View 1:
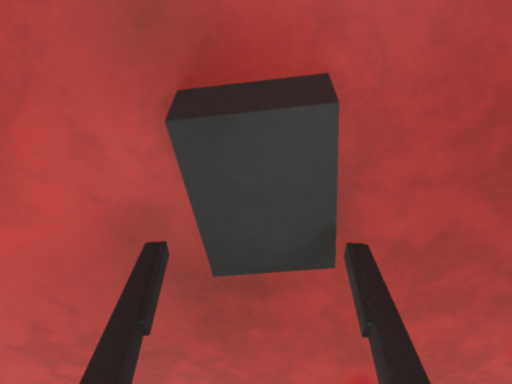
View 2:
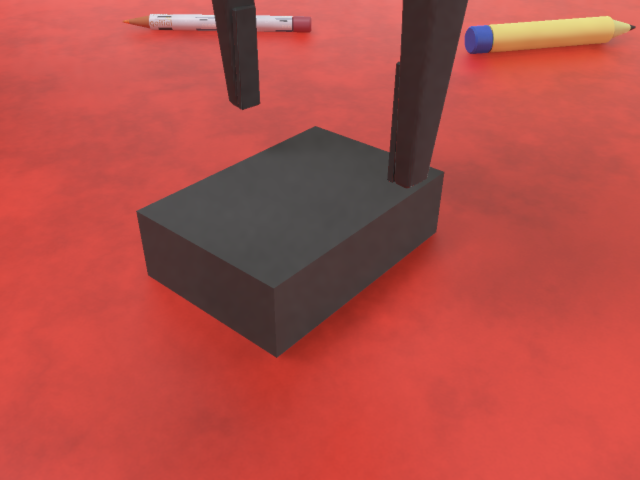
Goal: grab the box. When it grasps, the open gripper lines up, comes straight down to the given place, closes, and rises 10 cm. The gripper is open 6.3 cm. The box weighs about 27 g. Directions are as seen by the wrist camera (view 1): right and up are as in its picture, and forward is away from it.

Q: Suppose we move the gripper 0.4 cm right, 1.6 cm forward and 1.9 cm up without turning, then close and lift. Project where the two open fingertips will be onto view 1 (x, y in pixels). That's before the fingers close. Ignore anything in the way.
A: [186, 193] and [343, 194]

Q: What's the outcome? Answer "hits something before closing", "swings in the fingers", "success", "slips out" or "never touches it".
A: success
